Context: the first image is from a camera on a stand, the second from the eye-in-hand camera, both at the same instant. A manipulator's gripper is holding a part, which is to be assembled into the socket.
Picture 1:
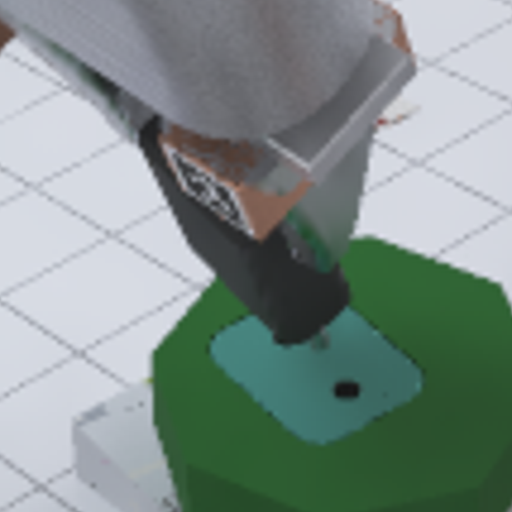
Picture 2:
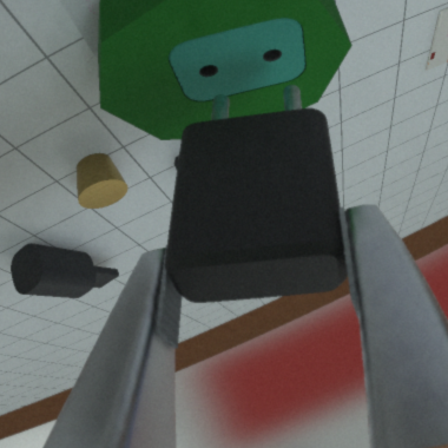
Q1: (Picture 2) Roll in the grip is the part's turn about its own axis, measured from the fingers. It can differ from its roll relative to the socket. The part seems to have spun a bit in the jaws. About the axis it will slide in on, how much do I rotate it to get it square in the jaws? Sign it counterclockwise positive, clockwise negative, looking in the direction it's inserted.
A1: 10°

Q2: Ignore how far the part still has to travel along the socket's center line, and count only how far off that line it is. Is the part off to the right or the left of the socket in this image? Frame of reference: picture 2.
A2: The right

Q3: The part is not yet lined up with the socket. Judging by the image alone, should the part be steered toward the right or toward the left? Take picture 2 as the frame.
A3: Toward the left

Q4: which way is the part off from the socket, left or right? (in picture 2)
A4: right

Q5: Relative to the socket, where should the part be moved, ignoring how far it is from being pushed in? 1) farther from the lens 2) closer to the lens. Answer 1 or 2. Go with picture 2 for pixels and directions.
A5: 1

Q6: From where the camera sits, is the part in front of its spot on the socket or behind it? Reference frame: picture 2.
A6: in front

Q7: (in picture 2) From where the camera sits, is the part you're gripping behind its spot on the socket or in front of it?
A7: In front

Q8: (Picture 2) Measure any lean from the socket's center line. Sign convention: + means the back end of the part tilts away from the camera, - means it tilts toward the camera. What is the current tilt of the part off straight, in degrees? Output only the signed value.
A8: -20

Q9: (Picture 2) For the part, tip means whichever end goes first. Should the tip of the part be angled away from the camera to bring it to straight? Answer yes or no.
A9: no

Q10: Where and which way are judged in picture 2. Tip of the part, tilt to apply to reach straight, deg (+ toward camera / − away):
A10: 20°

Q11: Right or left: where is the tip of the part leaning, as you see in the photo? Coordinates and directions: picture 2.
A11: right

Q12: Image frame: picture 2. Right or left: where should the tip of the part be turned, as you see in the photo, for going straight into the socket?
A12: left
